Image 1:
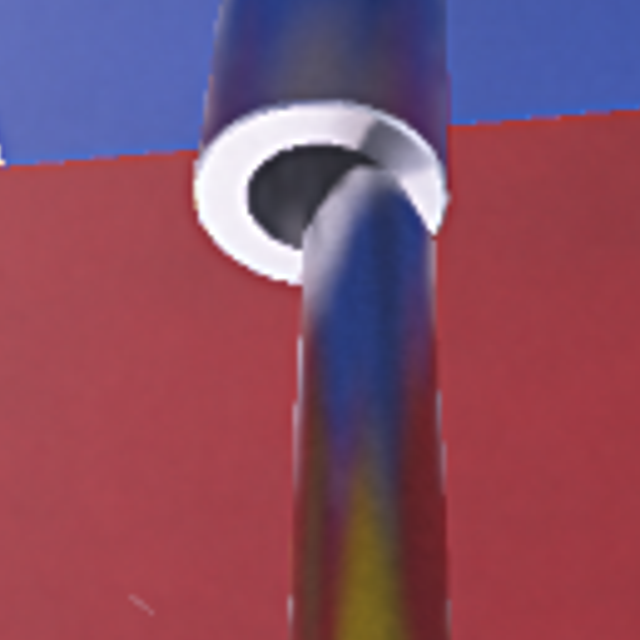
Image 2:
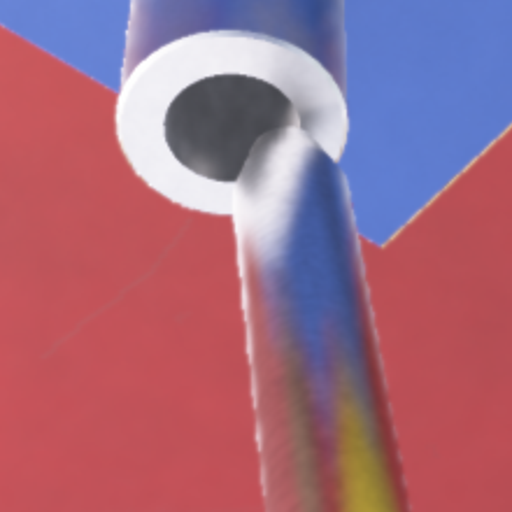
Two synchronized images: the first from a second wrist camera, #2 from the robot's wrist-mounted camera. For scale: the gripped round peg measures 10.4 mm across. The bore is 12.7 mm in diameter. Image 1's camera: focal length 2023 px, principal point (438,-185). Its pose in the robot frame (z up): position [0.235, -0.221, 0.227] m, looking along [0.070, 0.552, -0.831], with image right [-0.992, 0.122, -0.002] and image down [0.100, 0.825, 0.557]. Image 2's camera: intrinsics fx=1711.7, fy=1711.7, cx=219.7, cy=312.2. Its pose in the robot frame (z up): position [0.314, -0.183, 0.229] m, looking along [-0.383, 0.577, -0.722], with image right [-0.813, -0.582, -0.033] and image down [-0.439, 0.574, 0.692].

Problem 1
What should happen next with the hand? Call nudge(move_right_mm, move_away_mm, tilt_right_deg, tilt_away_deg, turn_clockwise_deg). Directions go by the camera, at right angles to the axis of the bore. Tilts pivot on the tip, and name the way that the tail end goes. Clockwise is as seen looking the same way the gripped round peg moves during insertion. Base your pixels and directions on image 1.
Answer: nudge(-3.9, 3.0, -2, 6, 0)
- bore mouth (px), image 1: (320,199)
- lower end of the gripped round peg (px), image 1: (367,197)
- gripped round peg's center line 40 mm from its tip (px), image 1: (369,596)
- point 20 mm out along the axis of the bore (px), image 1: (307,389)
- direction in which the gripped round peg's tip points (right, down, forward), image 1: [-0.03, -0.47, 0.88]
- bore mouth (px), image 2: (231,129)
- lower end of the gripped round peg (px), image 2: (284,154)
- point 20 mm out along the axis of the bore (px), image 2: (225,276)
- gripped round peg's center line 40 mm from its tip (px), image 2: (332,473)
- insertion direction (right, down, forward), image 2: [0.03, -0.69, 0.72]
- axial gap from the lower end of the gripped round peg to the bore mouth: 0.27 cm
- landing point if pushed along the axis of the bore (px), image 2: (284,136)
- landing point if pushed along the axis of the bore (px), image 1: (368,174)

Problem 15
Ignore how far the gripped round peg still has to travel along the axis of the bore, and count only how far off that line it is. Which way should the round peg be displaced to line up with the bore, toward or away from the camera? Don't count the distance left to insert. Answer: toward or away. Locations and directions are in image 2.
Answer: toward

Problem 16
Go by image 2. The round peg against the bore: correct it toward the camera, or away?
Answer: toward the camera

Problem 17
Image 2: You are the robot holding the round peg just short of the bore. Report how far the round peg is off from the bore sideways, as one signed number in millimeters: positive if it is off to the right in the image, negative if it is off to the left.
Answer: +4.9 mm

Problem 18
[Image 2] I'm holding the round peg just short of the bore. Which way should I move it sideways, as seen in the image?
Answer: Left.
